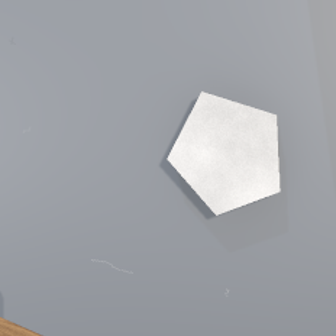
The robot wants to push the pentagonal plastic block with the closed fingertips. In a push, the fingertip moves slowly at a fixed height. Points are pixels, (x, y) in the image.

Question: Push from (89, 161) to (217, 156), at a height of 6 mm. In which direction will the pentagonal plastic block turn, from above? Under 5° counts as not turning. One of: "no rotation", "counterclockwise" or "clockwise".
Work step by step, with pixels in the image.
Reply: In the image, it goes mostly right.
The center of mass is at (230, 155).
The push's line passes through the center of mass.
Pushing right, through the center of mass, slides it with almost no turn.
Answer: no rotation
